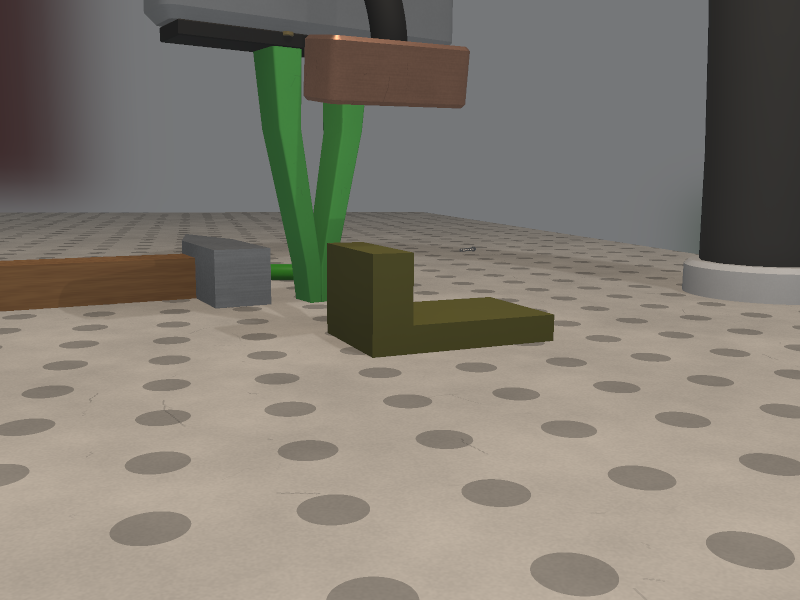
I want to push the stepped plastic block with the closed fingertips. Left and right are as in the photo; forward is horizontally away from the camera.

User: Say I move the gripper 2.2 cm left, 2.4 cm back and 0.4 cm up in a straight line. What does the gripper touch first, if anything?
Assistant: Nothing
